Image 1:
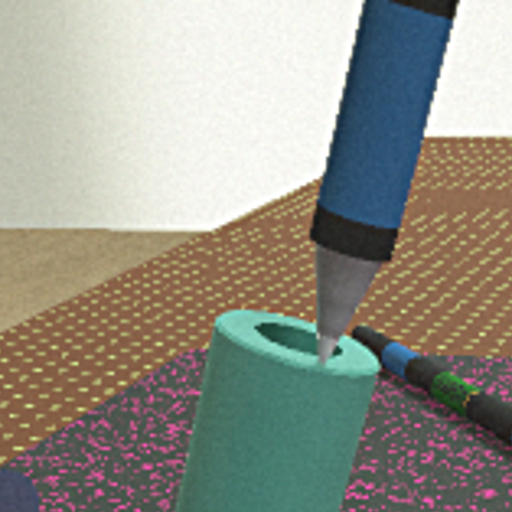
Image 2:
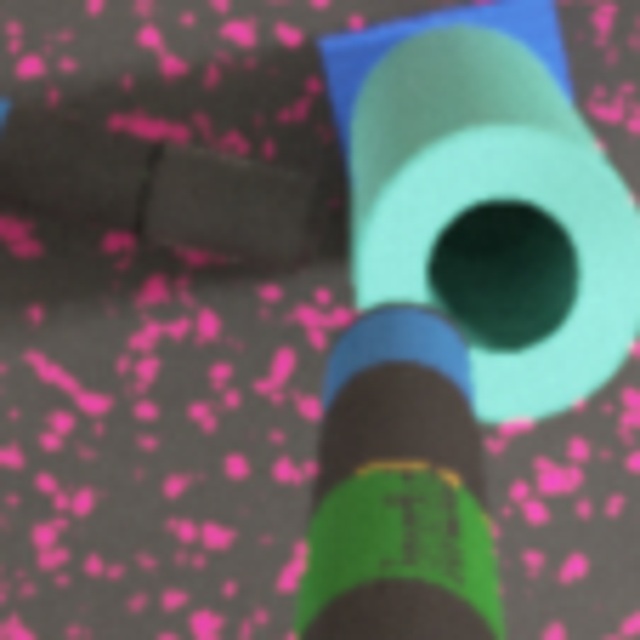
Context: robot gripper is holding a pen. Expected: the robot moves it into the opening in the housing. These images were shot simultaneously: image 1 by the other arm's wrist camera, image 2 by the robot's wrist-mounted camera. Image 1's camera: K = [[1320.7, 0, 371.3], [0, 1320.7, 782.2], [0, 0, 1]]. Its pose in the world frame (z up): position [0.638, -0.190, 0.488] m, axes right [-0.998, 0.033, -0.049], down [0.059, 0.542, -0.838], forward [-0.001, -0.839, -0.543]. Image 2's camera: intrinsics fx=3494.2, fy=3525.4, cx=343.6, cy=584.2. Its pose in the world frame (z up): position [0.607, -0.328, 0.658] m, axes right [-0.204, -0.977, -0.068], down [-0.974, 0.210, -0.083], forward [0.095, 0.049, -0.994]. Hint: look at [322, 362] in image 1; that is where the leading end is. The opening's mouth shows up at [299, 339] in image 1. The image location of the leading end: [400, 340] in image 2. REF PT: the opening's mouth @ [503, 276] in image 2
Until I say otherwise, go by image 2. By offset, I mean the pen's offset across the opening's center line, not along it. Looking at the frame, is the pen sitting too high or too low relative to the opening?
Too low
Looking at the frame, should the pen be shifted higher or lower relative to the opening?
Higher
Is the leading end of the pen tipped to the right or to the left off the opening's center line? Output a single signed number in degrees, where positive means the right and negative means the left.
1
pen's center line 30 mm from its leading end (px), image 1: [404, 28]
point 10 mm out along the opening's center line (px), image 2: [510, 301]
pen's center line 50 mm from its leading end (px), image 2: [399, 513]
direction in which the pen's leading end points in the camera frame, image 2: [0.02, -0.22, 0.97]
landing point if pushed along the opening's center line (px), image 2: [400, 339]
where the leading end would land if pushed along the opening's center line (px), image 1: [321, 363]
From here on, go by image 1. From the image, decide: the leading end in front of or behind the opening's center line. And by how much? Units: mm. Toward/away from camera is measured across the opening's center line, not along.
in front, 7 mm
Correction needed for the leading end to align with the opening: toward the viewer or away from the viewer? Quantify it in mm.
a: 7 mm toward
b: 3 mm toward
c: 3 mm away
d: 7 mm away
d
